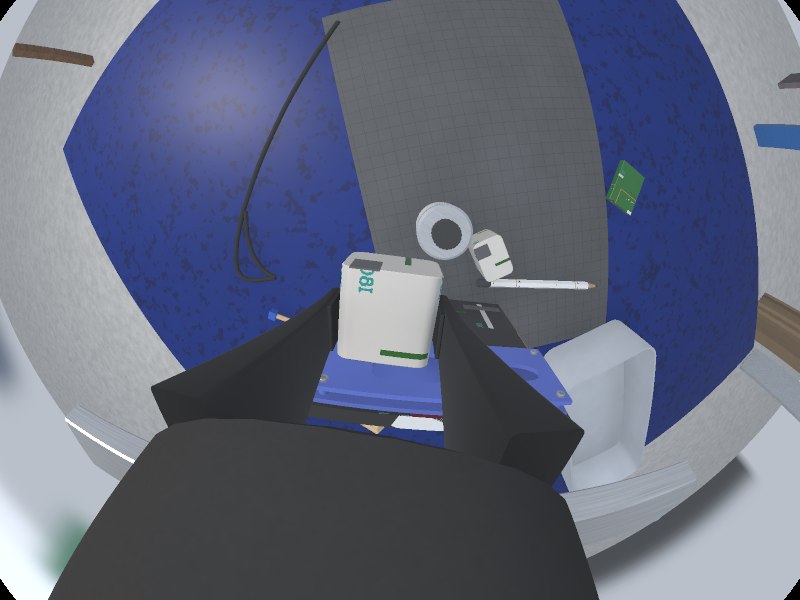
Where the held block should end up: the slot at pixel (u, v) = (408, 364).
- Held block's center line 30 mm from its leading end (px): (392, 276)
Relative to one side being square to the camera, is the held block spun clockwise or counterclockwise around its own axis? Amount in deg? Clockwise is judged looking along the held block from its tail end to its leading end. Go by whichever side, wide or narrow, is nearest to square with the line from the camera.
Clockwise, 1 degree
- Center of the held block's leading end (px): (383, 347)
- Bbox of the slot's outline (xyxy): [370, 348, 446, 383]
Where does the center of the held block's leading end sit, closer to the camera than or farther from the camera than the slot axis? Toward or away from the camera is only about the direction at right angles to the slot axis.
Closer
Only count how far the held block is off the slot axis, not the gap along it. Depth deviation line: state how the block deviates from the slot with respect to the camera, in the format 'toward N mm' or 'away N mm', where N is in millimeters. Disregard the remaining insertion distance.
toward 28.0 mm
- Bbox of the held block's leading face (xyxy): [336, 329, 426, 369]
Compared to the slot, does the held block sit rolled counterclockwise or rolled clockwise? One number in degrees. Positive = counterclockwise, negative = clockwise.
0
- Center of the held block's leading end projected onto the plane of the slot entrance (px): (380, 395)
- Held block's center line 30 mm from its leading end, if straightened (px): (389, 277)
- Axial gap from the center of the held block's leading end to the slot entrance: 25.4 mm
